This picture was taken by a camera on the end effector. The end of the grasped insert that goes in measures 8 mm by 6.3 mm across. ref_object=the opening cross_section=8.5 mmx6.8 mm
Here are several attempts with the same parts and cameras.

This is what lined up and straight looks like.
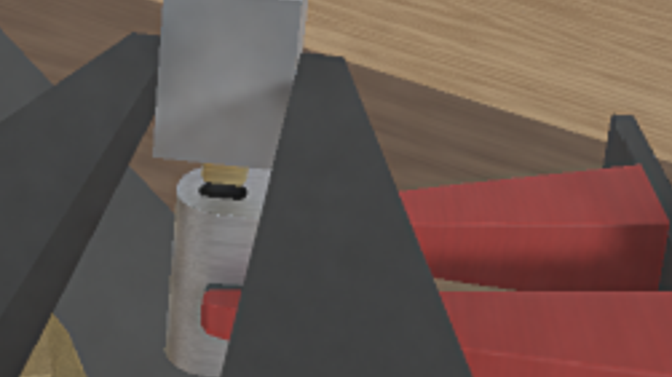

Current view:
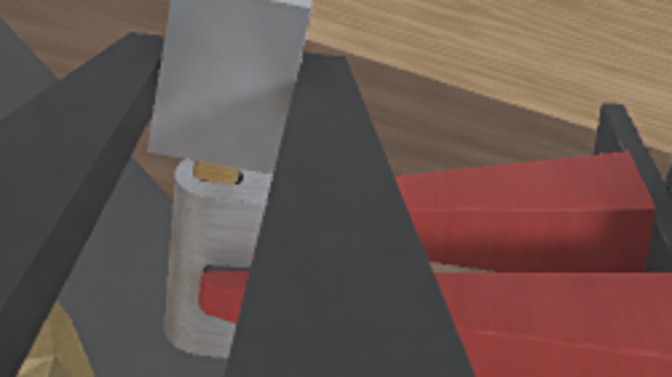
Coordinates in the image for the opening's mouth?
(220,176)

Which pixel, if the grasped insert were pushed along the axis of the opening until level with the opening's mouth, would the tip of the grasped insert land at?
(214,190)

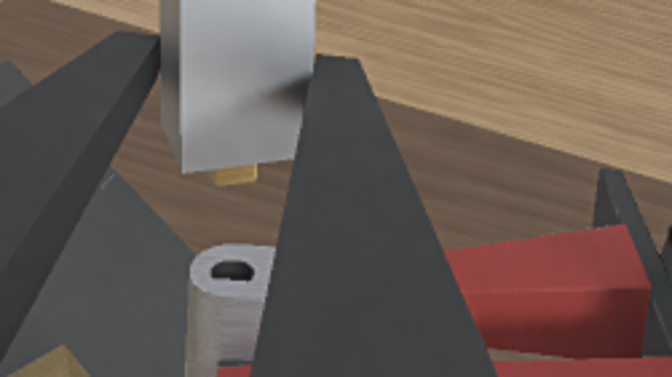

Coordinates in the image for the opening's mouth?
(232,272)

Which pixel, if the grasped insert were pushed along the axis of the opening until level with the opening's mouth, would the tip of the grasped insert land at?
(226,298)

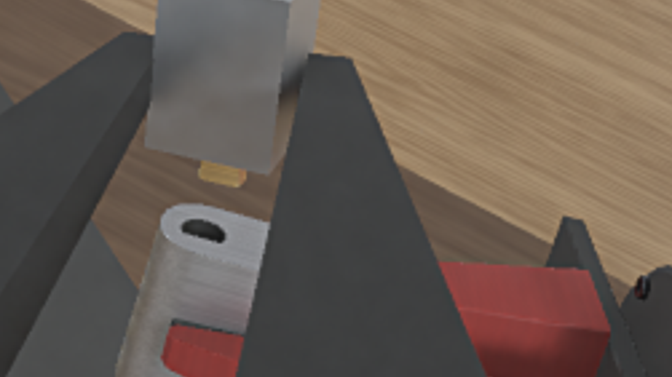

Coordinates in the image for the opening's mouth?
(203,231)

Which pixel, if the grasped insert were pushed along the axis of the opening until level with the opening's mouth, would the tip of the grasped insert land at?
(201,246)

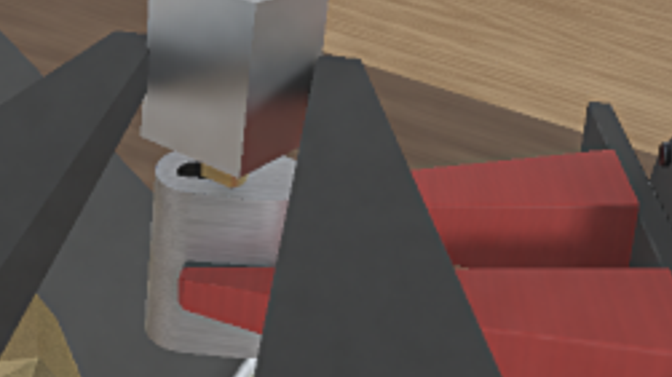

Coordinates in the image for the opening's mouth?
(200,171)

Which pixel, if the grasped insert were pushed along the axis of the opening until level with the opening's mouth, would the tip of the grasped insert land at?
(223,188)

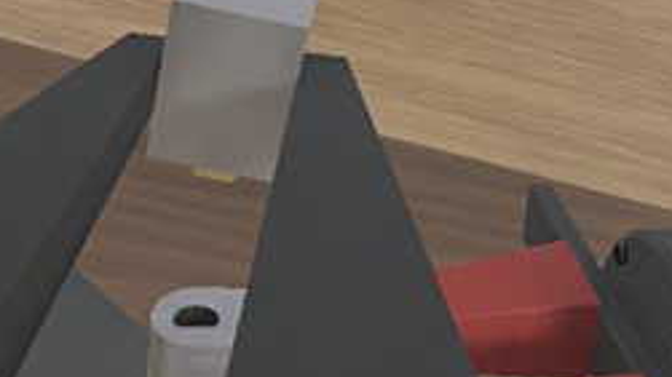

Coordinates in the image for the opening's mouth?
(196,319)

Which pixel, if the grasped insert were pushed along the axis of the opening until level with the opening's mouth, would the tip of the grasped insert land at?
(201,315)

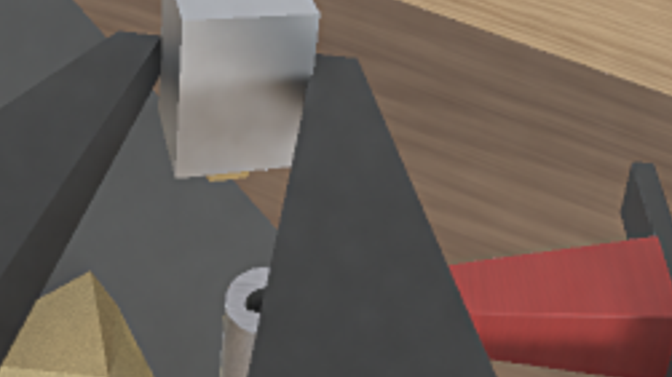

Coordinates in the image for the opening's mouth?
(268,303)

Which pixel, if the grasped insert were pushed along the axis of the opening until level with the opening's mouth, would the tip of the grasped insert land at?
(217,293)

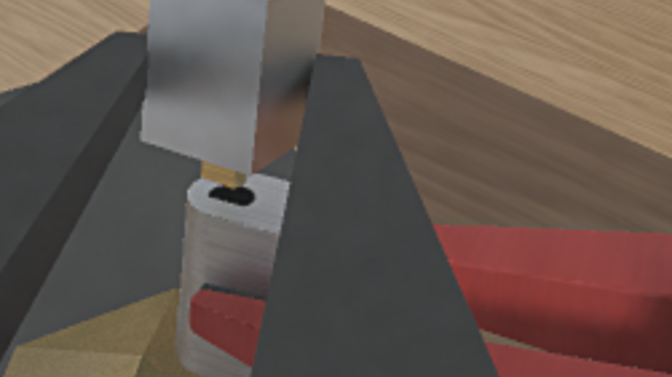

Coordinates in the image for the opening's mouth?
(232,195)

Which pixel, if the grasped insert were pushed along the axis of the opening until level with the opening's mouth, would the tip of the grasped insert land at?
(222,205)
